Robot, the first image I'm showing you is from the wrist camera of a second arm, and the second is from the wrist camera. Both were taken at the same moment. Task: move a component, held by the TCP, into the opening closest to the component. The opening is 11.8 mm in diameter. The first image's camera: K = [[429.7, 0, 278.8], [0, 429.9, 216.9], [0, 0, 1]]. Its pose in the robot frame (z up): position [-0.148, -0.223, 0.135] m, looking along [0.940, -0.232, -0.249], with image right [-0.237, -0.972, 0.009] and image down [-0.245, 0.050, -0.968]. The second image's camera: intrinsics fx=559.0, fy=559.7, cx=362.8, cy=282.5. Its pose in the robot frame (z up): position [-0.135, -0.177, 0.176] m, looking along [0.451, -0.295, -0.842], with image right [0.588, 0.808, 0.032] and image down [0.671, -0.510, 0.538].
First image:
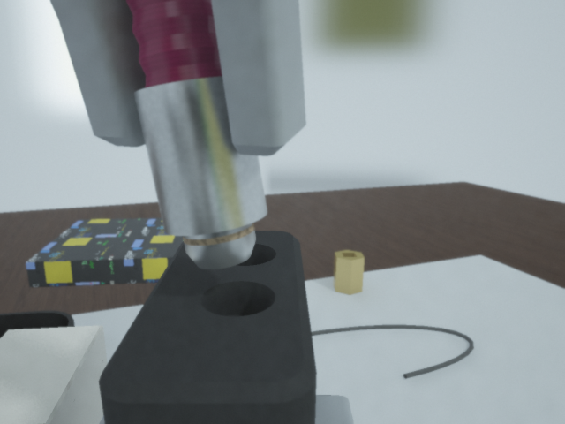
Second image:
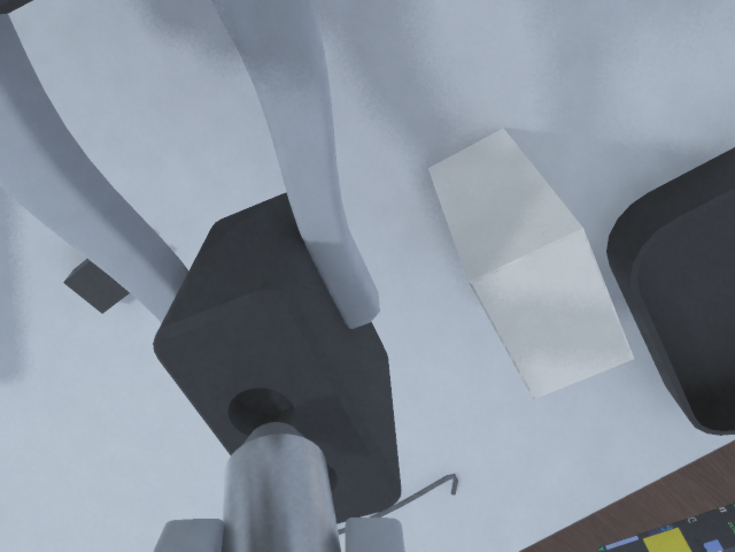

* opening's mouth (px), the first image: [238, 297]
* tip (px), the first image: [224, 259]
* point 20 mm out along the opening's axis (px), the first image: [234, 172]
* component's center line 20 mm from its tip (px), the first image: [199, 131]
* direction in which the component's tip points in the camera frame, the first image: [0.15, 0.96, 0.23]
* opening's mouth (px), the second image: [262, 414]
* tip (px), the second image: [273, 441]
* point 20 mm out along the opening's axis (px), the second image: [243, 511]
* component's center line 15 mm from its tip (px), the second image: [279, 518]
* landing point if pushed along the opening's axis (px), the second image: [277, 417]
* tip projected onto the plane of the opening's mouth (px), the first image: [225, 292]
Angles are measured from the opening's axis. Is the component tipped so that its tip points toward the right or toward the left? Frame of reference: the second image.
Its tip points toward the left.
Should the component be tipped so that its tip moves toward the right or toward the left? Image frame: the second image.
Its tip should move toward the right.
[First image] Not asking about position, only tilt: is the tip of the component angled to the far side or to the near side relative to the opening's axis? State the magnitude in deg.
5° to the near side
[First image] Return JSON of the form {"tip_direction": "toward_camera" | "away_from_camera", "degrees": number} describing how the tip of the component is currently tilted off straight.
{"tip_direction": "toward_camera", "degrees": 5}
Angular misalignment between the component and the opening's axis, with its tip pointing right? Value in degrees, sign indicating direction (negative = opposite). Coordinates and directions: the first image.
8
